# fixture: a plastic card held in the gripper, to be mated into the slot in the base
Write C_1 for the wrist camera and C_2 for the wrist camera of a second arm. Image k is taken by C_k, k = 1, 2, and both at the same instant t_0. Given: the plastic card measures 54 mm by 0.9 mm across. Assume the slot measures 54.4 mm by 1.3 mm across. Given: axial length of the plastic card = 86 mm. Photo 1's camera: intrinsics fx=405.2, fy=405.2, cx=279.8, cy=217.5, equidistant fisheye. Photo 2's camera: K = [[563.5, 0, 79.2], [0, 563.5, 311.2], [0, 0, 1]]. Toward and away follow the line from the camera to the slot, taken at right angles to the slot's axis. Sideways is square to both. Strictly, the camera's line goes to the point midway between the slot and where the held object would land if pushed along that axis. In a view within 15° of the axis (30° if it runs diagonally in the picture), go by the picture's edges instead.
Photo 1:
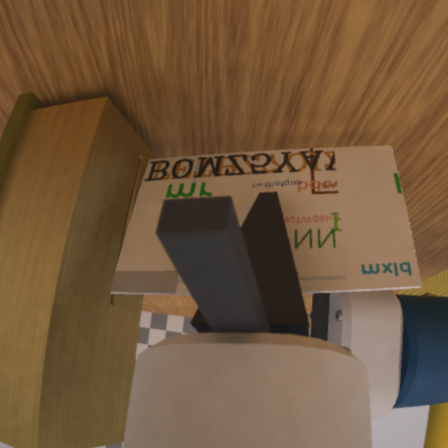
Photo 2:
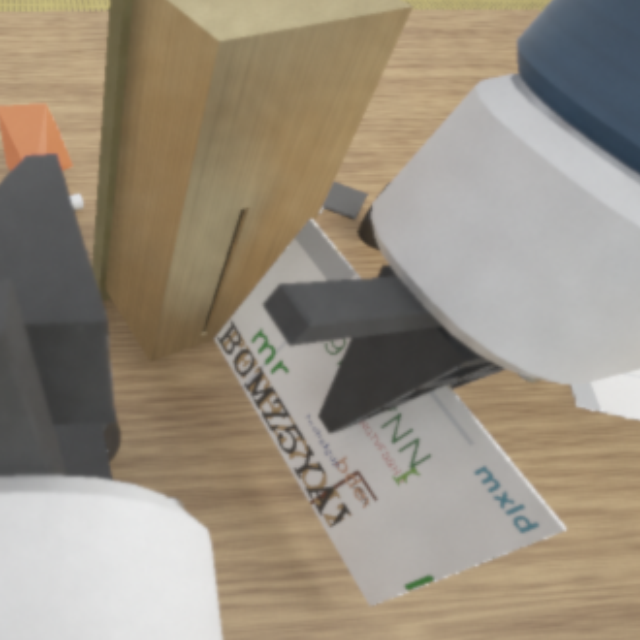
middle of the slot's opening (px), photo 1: (126, 225)
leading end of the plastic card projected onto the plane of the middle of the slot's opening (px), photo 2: (245, 270)
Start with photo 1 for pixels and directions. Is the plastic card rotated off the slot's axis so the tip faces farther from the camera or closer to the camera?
closer
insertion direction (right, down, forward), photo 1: [-0.99, 0.00, 0.17]
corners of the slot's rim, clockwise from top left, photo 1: (140, 159), (142, 160), (114, 300), (112, 299)
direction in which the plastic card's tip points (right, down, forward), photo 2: [-0.33, -0.77, 0.54]
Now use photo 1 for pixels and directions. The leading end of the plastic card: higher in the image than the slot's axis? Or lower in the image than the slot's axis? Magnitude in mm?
higher, 2 mm
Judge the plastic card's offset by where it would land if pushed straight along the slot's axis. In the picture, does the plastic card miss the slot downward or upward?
It misses upward in the picture.
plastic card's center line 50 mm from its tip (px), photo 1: (285, 211)
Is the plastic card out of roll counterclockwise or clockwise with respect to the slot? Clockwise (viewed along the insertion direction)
clockwise
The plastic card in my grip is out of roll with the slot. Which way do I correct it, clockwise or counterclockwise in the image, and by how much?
Counterclockwise, by 15.8°.
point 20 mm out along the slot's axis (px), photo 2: (259, 326)
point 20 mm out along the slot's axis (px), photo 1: (178, 226)
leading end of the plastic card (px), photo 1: (130, 218)
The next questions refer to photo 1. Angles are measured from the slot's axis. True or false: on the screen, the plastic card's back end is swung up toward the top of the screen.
True
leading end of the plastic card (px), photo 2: (257, 285)
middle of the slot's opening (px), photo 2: (222, 279)
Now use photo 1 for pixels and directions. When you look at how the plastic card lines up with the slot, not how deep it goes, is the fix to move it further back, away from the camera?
Yes
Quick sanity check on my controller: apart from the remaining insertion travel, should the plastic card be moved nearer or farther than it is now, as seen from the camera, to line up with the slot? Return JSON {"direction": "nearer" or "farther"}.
{"direction": "farther"}
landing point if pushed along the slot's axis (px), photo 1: (114, 218)
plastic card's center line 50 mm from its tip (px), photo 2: (356, 430)
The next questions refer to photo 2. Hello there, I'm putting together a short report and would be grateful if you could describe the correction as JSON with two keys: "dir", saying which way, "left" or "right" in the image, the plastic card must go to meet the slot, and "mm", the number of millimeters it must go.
{"dir": "left", "mm": 7}
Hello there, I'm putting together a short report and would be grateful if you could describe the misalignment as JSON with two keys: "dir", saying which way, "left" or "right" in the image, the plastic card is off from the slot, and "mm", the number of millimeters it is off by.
{"dir": "right", "mm": 7}
